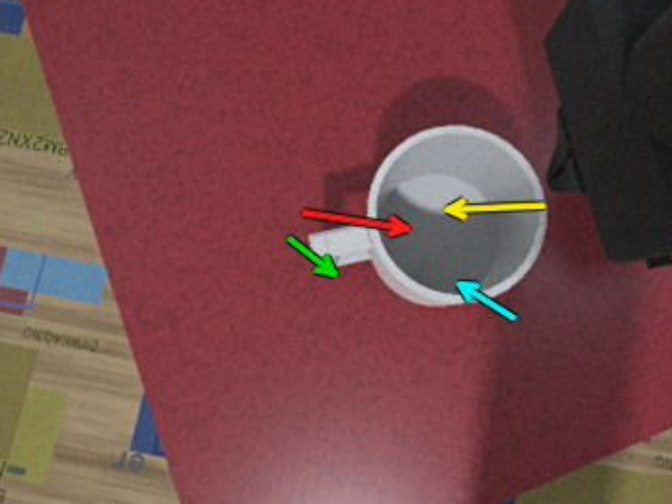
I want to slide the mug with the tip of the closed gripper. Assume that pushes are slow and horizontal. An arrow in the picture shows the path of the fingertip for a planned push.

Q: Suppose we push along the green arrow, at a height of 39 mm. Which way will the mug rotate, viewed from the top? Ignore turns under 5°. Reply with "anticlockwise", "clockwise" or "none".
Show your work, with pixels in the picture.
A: The push goes from (290, 239) to (333, 273).
In the picture, it goes mostly right.
The center of mass is at (432, 230).
The push's line passes below the center of mass.
Pushing right, below the center of mass, turns it counterclockwise.
Answer: anticlockwise
